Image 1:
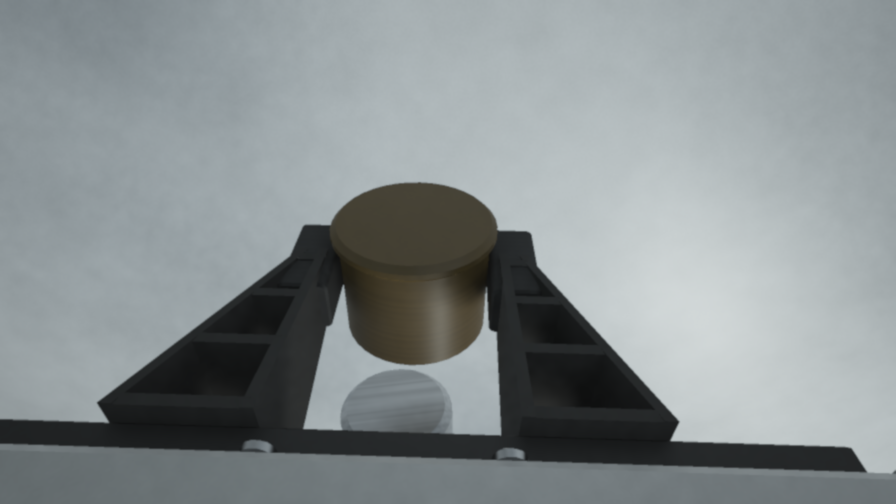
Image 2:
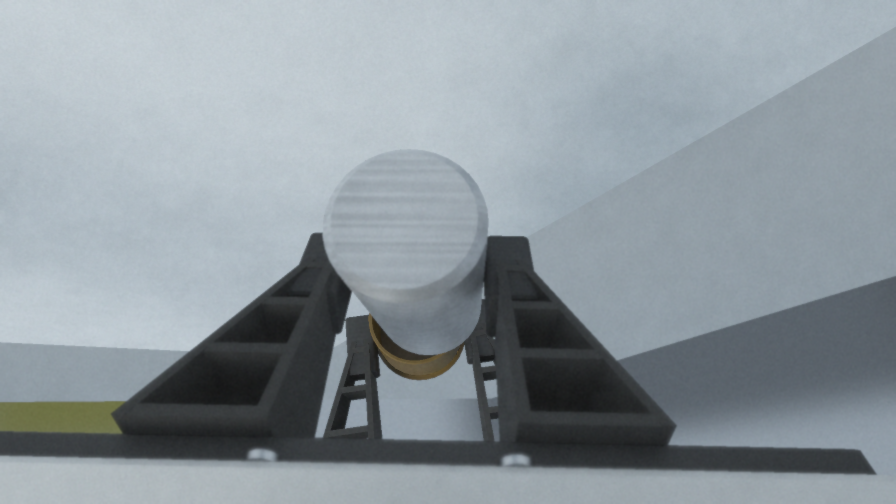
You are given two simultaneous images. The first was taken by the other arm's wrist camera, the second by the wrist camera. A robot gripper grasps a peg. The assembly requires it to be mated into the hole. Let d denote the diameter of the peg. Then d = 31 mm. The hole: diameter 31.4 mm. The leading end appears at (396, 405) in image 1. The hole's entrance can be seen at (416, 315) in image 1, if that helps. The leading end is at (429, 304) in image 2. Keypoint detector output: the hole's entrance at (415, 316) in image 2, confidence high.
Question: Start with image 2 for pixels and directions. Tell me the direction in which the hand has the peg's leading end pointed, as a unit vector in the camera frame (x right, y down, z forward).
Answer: [0.04, 0.33, 0.94]
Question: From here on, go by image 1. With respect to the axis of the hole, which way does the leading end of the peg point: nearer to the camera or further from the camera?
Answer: Further
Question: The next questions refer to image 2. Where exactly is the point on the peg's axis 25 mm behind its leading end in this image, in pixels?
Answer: (422, 281)
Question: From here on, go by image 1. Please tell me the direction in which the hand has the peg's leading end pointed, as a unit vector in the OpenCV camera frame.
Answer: [-0.01, -0.84, -0.55]
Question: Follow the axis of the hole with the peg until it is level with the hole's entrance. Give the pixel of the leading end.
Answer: (391, 328)
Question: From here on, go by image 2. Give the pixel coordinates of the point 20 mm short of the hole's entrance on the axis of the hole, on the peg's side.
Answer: (411, 300)
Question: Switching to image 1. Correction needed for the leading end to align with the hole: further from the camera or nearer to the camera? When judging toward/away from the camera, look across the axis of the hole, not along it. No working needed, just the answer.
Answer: Further
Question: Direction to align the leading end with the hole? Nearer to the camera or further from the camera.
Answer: Further
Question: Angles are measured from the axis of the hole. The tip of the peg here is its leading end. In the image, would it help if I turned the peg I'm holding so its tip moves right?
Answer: Yes
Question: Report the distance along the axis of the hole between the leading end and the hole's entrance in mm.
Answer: 29 mm
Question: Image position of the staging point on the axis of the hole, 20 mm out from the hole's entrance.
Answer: (417, 369)
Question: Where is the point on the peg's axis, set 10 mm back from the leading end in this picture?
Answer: (398, 428)
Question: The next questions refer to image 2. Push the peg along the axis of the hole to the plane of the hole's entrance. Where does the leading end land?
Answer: (433, 327)
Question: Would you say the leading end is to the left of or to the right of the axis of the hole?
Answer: Right
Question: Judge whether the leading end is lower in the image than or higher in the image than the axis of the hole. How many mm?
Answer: Lower, 4 mm
